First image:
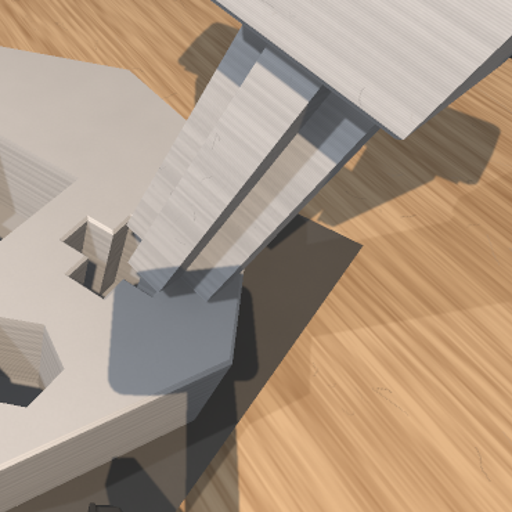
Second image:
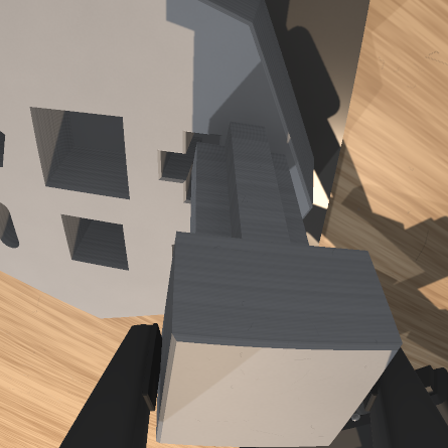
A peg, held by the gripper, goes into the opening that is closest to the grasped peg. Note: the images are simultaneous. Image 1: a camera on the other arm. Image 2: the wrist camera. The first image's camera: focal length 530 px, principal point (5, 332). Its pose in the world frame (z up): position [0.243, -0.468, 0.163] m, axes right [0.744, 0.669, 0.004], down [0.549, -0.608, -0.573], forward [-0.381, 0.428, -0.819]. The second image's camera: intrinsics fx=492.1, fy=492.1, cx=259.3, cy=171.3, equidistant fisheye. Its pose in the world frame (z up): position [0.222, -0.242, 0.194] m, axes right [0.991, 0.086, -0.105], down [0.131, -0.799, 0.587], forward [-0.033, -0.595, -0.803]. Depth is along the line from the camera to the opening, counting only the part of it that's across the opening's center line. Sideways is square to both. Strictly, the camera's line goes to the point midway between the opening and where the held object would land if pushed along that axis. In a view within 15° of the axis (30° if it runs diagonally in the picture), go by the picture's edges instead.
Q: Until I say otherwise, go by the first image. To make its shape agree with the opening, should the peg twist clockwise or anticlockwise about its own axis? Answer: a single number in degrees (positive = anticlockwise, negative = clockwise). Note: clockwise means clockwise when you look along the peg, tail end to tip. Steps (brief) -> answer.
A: Across its tip, its midline runs from (139, 216) to (218, 292)
Matched to the opening, that would run from (135, 220) to (222, 288)
So it's rolled about 8° clockwise
Answer: 8

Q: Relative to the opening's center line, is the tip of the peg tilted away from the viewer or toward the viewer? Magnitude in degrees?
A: 1° away

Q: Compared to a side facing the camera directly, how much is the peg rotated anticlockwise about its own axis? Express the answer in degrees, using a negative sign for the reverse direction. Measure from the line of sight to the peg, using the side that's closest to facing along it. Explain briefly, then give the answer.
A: Across its tip, its midline runs from (139, 216) to (218, 292)
Square to the camera, that would run from (132, 222) to (224, 285)
So it's rolled about 13° clockwise
Answer: -13

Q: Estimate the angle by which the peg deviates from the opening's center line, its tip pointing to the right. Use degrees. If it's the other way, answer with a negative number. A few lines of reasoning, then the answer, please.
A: Tip at (178, 253)
50 mm back along its center line: (282, 114)
If it were straight, that would be at (237, 99)
The difference has a component of 48.1 px to the right
At about 4.69 px/mm, that's 48.1 / 4.69 = 10.3 mm
Its tail end leans asin(10.3 / 50) = 12° that way, so its tip points to the left
Answer: -12

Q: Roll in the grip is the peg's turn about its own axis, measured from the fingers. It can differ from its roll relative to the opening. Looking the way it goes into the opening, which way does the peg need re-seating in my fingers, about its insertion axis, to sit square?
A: Counterclockwise

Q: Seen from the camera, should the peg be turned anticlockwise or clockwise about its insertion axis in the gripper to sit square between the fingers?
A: Anticlockwise

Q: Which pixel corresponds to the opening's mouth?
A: (118, 254)

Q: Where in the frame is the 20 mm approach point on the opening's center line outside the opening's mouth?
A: (131, 204)

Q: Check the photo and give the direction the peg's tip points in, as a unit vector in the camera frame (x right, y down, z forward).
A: [-0.19, 0.49, 0.85]

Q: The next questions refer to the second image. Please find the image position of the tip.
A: (238, 162)

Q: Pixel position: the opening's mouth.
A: (201, 170)

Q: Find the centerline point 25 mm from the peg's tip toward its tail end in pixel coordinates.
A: (242, 203)

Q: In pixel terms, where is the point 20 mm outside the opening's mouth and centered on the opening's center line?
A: (190, 203)

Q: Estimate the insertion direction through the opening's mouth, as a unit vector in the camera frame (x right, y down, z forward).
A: [0.10, -0.59, 0.80]

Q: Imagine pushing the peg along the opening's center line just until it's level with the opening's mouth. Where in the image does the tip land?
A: (239, 157)

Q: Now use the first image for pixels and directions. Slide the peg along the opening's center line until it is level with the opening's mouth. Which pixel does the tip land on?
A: (174, 261)
